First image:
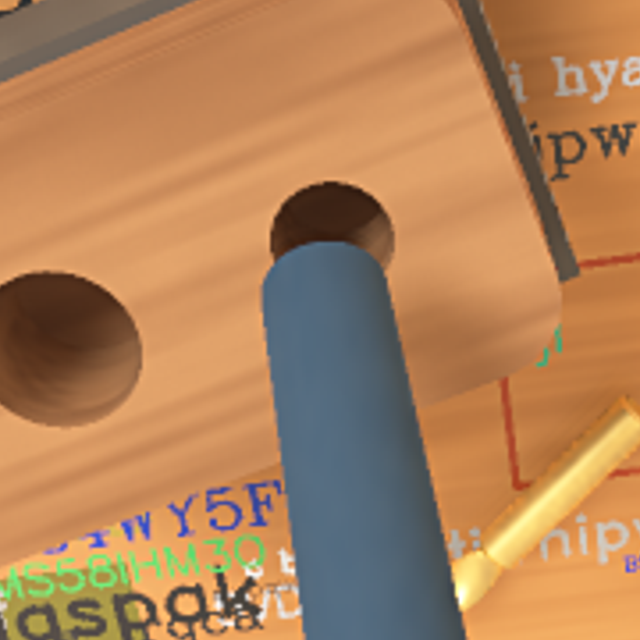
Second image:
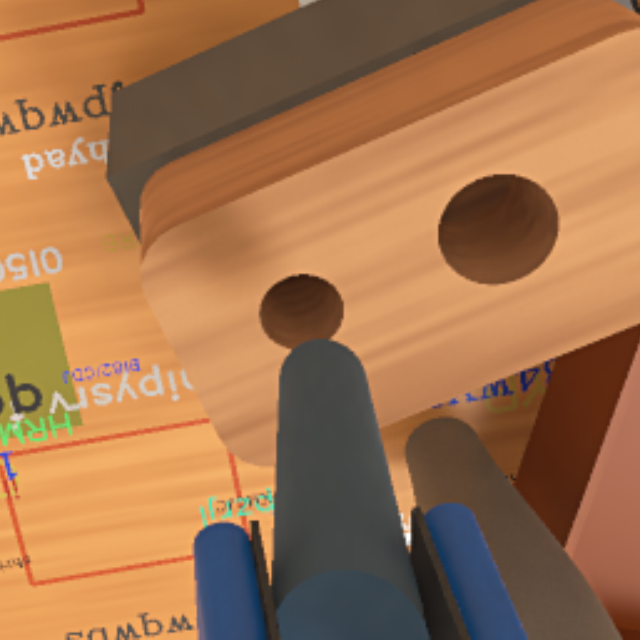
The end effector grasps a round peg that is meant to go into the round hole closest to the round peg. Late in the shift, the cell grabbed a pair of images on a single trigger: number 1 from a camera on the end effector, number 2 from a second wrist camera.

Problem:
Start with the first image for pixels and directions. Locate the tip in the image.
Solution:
[324, 293]

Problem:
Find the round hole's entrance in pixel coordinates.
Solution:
[332, 242]

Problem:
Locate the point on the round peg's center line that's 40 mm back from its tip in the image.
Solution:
[374, 578]

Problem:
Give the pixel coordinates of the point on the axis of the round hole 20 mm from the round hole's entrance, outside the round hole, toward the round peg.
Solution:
[328, 305]

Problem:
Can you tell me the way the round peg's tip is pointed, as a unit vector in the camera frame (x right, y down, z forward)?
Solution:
[-0.16, -0.69, 0.71]

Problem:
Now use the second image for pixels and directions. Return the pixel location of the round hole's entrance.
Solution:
[301, 312]

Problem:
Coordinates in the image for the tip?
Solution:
[322, 382]

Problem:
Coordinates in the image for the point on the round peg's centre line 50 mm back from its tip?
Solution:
[335, 513]

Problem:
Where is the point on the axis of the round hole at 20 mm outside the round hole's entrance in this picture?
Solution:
[320, 379]

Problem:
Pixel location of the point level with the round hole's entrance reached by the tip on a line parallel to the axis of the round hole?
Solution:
[304, 318]

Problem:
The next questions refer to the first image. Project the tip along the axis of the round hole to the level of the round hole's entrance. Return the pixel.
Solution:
[328, 233]

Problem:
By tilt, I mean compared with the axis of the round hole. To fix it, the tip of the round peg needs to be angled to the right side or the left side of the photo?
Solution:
It needs to be angled to the right side.

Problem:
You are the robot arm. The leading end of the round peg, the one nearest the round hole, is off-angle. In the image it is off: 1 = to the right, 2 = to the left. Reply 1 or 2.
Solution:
2

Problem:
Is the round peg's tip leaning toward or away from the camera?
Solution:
It's leaning toward the camera.

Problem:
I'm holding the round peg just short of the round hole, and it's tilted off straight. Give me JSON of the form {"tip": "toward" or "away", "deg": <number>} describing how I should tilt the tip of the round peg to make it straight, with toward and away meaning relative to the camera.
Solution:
{"tip": "away", "deg": 17}

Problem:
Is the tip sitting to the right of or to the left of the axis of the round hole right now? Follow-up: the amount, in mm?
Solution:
Left, 1 mm

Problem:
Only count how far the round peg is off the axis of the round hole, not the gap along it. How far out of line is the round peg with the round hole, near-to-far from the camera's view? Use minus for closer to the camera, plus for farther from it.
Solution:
-1 mm

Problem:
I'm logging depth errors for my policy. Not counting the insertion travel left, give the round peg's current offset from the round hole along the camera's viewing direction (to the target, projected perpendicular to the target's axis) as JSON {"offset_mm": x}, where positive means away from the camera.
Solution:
{"offset_mm": -1}
